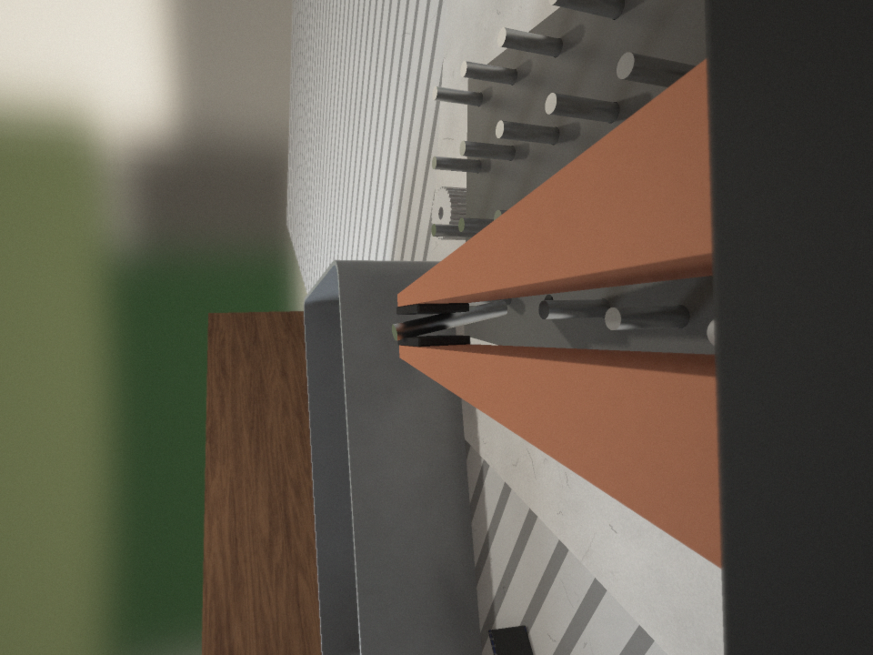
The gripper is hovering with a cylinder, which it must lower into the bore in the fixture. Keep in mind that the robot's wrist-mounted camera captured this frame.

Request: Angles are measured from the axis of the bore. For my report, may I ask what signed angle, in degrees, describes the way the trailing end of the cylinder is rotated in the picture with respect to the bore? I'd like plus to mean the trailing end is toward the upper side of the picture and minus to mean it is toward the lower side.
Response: -10°

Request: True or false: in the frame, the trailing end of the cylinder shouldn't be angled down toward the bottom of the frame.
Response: True

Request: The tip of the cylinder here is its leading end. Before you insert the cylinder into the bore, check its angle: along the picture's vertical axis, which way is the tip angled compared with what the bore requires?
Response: Up

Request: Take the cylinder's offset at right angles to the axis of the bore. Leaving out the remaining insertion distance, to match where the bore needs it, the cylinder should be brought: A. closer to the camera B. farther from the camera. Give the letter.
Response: A

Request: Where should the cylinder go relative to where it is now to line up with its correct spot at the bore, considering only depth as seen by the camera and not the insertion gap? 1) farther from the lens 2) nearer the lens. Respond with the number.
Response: 2

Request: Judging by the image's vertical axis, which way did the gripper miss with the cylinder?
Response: Down

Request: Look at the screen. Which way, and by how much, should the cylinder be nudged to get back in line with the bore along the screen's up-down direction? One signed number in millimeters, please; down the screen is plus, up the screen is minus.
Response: -1.2 mm

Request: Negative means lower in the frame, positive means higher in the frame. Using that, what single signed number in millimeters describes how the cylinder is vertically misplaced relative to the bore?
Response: -1.2 mm
